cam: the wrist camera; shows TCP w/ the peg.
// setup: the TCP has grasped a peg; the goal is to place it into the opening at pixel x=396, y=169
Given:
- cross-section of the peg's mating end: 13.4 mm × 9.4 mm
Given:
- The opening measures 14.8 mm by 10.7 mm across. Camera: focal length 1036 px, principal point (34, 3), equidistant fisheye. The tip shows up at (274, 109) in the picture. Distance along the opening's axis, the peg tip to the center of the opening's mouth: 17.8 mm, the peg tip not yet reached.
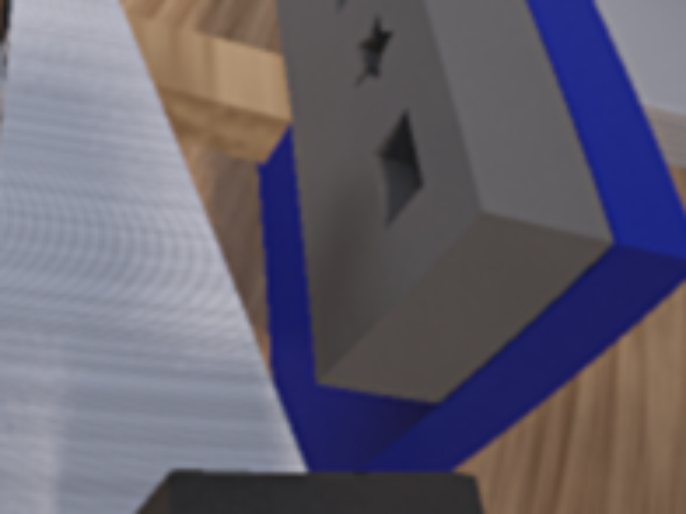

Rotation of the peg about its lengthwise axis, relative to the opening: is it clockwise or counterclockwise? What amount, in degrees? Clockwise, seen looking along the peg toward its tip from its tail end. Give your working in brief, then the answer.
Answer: Across its tip, its midline runs from (261, 130) to (287, 87)
Matched to the opening, that would run from (261, 129) to (287, 87)
So it's rolled about 1° counterclockwise
=> Counterclockwise, 1°
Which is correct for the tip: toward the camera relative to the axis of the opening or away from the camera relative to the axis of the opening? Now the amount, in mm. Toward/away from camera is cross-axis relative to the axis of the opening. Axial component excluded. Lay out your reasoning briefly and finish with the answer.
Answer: Tip at (274, 109), opening at (396, 169)
Gap along the axis ≈ 17.8 mm
Pushed straight in, it lands at (377, 137)
Its miss has a component of 26.4 px away from the camera
Scale that way ≈ 3.04 px/mm
Offset = 26.4 / 3.04 = 8.7 mm
=> Away, 8.7 mm
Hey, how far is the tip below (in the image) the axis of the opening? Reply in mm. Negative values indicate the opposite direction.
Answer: -3.9
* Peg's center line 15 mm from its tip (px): (179, 84)
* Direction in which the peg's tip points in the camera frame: [0.96, 0.26, 0.11]
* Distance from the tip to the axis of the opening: 9.5 mm
